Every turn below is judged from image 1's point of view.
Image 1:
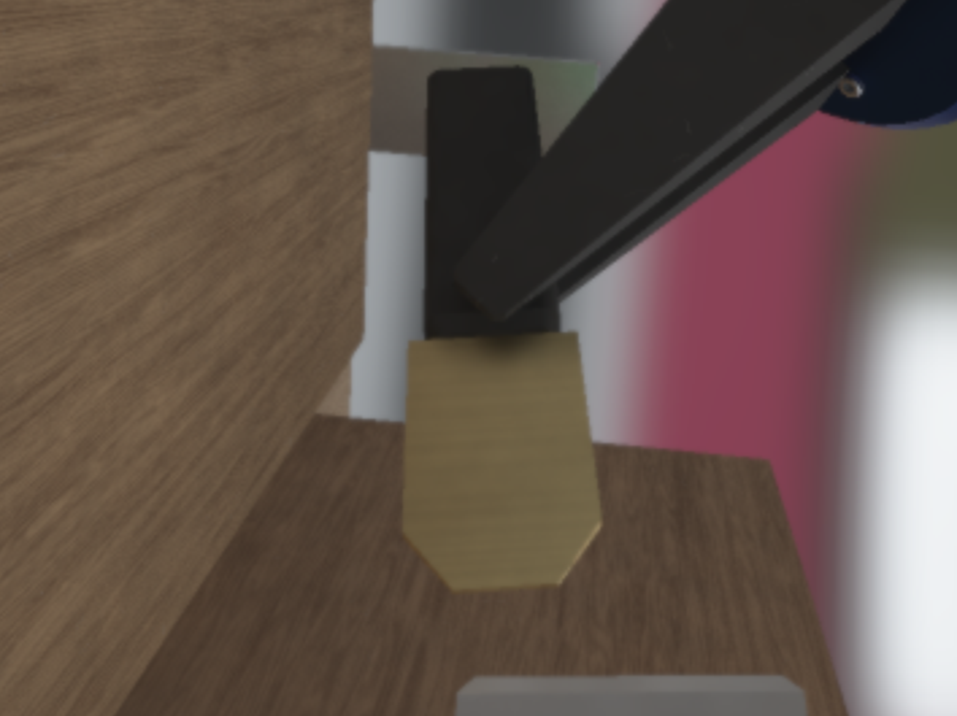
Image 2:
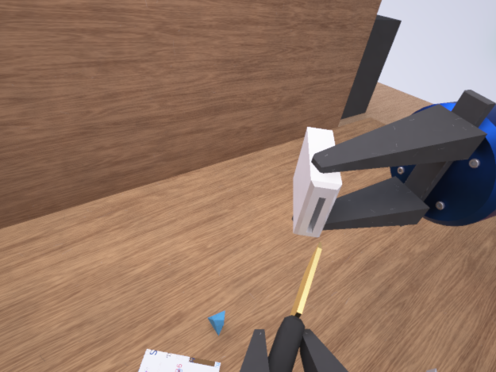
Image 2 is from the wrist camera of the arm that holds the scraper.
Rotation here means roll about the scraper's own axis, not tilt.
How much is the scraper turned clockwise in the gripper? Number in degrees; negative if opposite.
-8
